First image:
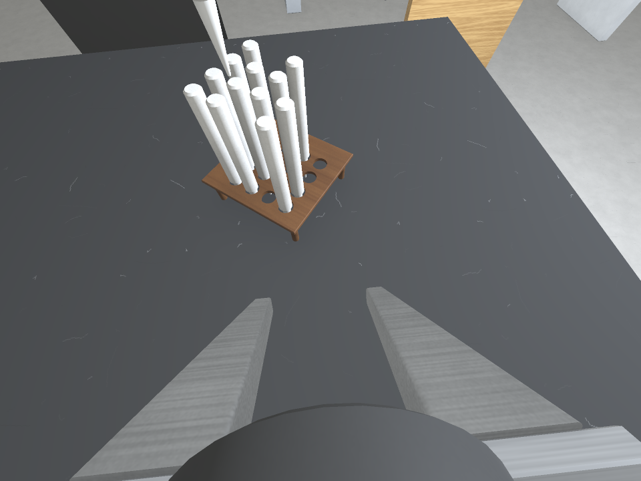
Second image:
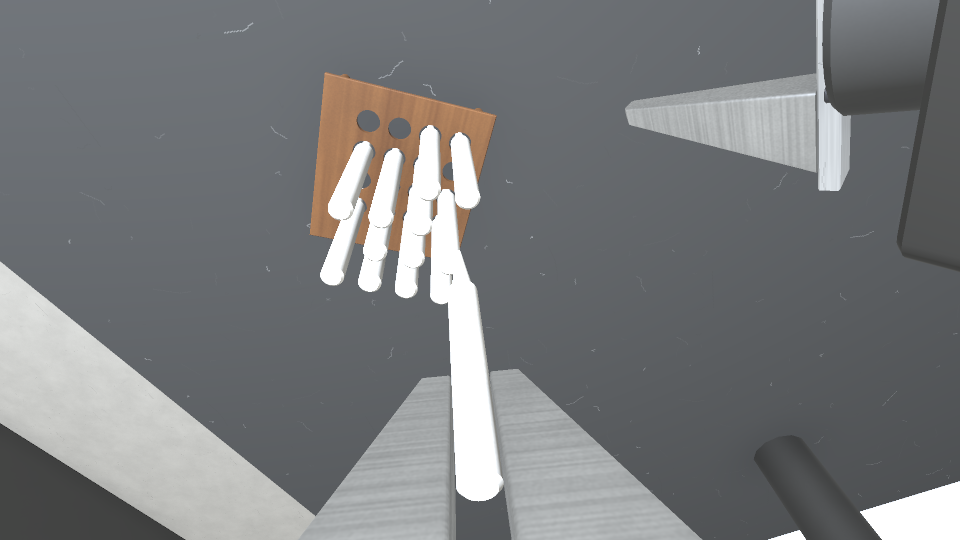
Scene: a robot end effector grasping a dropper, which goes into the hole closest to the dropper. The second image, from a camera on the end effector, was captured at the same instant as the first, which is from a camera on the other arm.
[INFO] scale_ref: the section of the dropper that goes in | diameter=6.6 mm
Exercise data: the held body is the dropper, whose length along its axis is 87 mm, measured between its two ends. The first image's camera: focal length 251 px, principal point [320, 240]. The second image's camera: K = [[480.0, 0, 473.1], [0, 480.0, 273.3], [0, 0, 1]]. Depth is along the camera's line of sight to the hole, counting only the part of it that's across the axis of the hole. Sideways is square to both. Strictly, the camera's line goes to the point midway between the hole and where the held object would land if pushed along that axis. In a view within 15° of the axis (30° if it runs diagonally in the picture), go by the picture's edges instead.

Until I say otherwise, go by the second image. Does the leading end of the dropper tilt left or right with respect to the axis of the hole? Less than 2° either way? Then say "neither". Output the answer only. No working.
neither
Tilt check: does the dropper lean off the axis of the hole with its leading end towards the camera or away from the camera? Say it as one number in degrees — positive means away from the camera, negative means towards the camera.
0
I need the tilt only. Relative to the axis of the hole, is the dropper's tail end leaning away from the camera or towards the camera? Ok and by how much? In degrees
0°
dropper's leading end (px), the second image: [458, 252]
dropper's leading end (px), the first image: [229, 75]
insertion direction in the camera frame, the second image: [-0.07, -0.53, 0.85]
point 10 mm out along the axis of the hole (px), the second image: [453, 179]
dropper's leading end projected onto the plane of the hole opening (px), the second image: [452, 170]
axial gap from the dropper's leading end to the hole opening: 0.0788 m
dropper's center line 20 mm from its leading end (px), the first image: [207, 9]
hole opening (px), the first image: [268, 196]
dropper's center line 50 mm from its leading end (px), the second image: [467, 351]
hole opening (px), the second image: [453, 172]
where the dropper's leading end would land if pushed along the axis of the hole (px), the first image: [269, 196]
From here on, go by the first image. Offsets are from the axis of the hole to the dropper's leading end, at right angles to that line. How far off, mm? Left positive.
-0.8 mm
